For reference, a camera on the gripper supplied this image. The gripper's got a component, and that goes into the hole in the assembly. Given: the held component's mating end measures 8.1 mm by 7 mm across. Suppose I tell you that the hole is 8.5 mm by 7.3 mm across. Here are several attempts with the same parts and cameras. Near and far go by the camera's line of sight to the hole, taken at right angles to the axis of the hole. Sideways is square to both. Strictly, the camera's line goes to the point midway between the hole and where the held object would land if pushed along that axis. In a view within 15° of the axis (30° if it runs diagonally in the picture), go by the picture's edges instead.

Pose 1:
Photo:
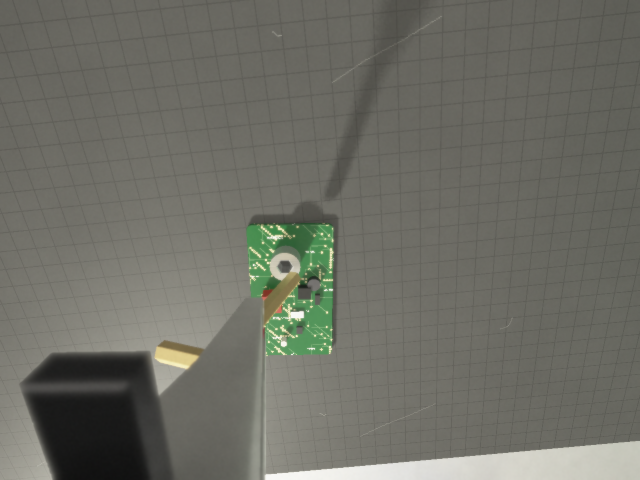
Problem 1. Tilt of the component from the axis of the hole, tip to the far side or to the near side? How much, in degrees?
3.7° to the near side

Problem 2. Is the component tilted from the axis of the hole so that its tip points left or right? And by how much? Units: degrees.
18.8° right

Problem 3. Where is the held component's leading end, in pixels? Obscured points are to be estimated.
(294, 277)

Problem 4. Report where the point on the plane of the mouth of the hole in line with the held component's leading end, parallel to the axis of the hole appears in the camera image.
(294, 270)

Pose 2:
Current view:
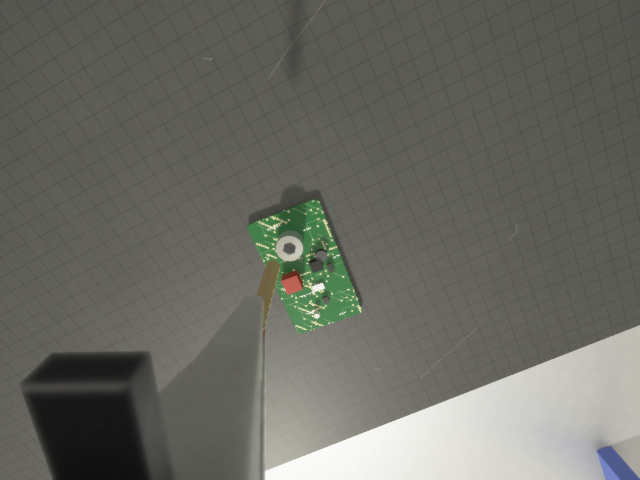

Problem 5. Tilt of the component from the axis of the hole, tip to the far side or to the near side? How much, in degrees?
8.0° to the near side

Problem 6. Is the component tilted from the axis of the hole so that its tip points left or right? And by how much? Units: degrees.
2.2° right

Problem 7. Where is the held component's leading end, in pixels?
(273, 265)

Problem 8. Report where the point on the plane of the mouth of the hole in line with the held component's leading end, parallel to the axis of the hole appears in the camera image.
(278, 243)

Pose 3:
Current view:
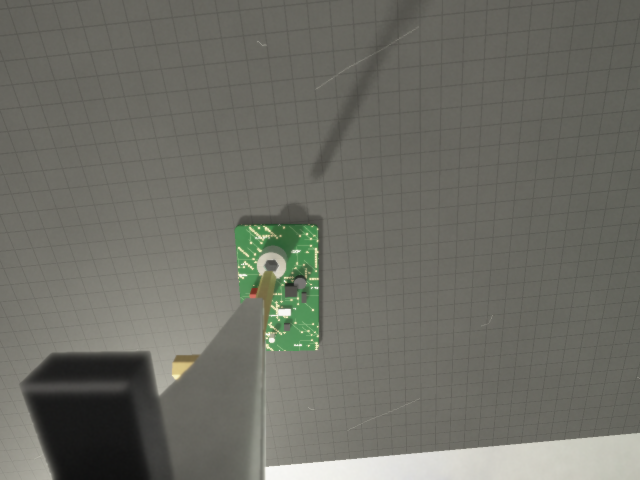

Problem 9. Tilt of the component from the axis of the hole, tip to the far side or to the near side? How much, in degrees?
0.0°

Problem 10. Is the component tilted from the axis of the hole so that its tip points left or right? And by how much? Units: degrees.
0.0°

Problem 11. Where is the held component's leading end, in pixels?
(268, 276)

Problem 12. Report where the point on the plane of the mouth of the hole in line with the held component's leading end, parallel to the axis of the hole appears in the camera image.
(271, 266)

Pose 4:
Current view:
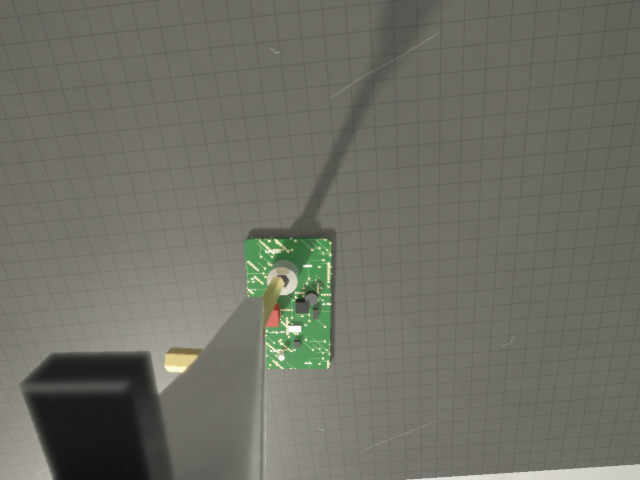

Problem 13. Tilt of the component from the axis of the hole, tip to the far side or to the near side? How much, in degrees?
1.7° to the far side

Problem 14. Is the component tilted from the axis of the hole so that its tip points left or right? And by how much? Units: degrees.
5.0° right

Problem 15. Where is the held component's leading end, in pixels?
(277, 282)

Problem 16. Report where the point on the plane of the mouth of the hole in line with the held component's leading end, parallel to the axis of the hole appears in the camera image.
(277, 280)

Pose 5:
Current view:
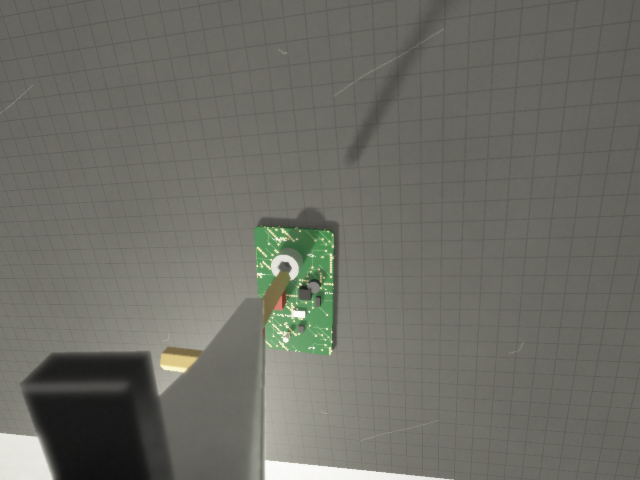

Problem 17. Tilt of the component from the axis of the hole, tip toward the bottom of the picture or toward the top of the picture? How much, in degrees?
0.3° up

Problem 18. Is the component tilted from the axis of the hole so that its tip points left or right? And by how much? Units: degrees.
0.8° left

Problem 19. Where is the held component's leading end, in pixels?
(284, 277)

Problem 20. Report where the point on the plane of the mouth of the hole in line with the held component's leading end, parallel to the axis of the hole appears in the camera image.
(292, 263)

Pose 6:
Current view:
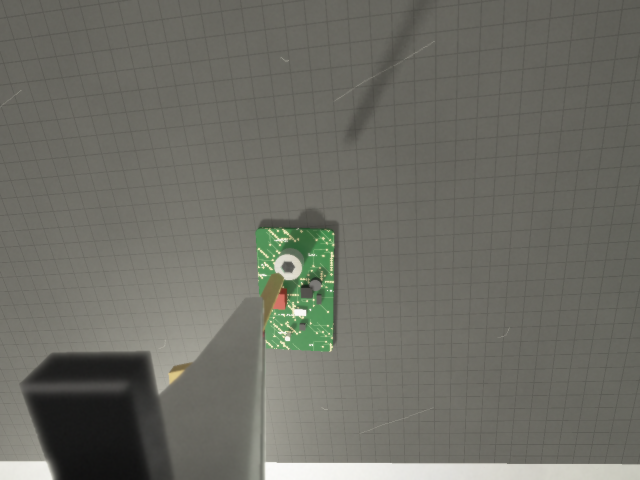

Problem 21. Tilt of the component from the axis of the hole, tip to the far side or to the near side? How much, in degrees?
0.0°

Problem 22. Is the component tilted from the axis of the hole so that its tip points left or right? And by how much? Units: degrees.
0.0°

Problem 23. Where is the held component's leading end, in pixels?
(277, 278)

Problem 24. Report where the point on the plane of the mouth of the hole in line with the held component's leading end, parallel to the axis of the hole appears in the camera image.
(285, 261)

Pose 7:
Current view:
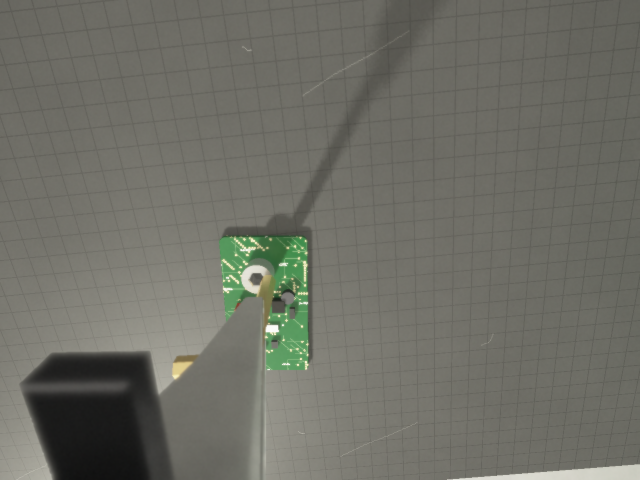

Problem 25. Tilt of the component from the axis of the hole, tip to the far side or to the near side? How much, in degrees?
0.5° to the far side

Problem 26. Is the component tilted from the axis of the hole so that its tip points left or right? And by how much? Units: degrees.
1.2° left

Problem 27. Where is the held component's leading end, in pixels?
(268, 280)

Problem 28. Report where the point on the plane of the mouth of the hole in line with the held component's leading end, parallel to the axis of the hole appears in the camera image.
(268, 279)

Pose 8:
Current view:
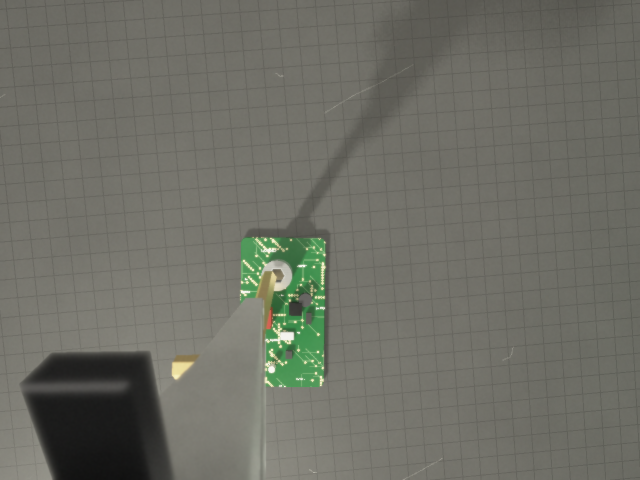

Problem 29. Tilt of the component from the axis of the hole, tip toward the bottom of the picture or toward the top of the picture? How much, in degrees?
18.7° up

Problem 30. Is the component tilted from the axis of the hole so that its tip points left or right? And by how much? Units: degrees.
0.0°

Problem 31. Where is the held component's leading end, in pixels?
(268, 276)

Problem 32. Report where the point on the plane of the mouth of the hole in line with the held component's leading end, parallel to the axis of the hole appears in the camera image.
(270, 275)
